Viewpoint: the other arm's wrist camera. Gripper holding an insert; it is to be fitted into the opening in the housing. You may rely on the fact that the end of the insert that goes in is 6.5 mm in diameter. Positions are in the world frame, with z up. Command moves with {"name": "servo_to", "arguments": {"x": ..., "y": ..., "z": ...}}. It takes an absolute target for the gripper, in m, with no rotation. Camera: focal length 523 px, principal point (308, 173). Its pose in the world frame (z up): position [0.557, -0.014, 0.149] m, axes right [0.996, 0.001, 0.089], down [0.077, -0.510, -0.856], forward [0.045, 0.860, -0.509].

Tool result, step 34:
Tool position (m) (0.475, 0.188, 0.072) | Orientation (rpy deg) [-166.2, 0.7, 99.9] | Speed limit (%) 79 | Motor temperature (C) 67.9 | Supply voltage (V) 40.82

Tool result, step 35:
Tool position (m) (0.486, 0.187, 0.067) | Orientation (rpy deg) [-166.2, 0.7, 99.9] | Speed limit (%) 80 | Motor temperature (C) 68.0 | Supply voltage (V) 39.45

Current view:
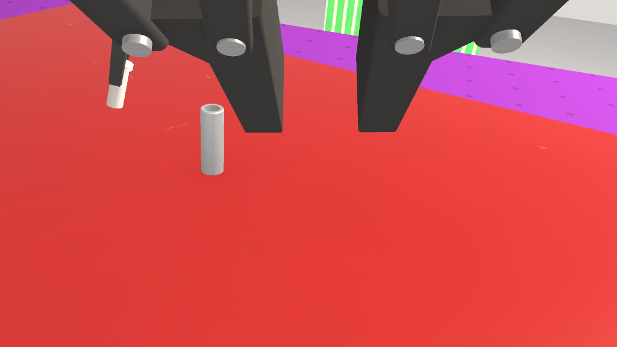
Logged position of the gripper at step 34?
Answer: (0.475, 0.188, 0.072)
